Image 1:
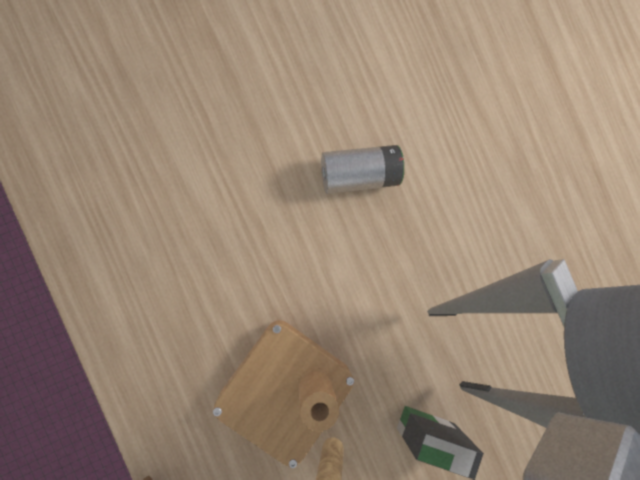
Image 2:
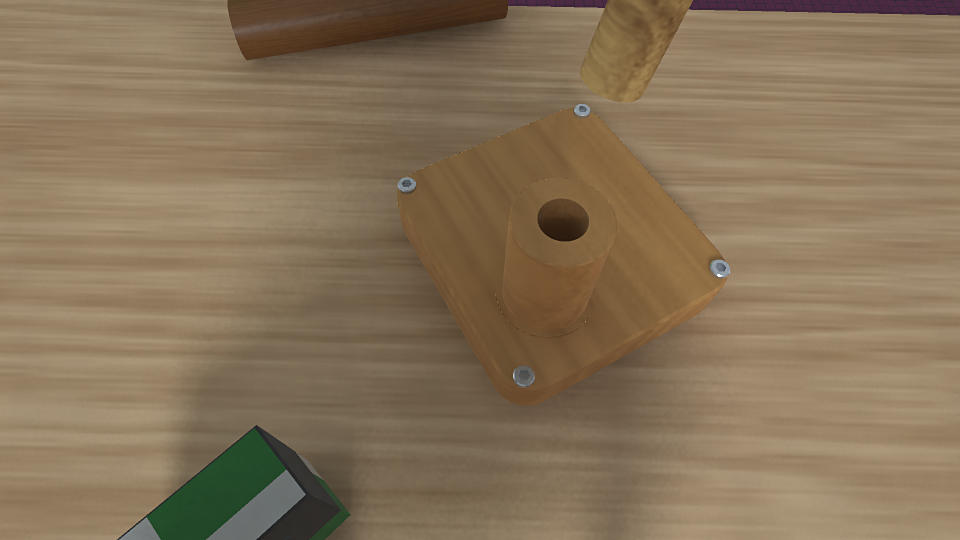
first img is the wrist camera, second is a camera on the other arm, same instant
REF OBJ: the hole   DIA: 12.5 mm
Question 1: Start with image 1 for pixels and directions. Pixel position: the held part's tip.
[333, 448]
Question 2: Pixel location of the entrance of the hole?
[319, 411]
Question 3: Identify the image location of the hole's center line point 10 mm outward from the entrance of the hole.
[321, 419]
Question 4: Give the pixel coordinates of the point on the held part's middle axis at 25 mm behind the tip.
[329, 474]
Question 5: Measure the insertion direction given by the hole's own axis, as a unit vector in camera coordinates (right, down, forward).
[-0.09, 0.03, 1.00]
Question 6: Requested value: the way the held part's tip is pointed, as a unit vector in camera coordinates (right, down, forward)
[0.10, 0.16, 0.98]
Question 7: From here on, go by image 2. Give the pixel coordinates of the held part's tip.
[612, 80]
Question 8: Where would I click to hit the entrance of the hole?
[563, 219]
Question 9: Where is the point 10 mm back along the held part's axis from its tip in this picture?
[638, 23]
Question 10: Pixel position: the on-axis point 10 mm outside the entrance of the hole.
[569, 194]
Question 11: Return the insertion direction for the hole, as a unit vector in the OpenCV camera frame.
[-0.01, 0.48, 0.88]
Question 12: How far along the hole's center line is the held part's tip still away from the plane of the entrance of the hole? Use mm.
45.9 mm
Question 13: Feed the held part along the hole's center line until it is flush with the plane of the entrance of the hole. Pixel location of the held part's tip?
[569, 231]
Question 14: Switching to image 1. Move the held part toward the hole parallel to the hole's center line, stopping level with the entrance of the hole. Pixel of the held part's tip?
[323, 407]
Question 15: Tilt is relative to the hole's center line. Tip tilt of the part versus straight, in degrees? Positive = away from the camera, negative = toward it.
+10°
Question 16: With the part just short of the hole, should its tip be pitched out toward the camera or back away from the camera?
Out toward the camera
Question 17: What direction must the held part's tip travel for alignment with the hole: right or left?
left
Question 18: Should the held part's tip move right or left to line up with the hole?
left
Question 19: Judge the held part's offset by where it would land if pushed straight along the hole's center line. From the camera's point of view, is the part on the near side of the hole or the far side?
The near side.
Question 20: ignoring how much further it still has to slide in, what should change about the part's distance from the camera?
make it farther
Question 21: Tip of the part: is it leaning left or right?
Right.
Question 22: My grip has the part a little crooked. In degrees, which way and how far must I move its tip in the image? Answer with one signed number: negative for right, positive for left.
9°
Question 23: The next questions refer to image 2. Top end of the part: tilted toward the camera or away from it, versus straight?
Away
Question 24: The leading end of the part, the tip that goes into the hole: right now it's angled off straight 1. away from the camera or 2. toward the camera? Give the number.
2
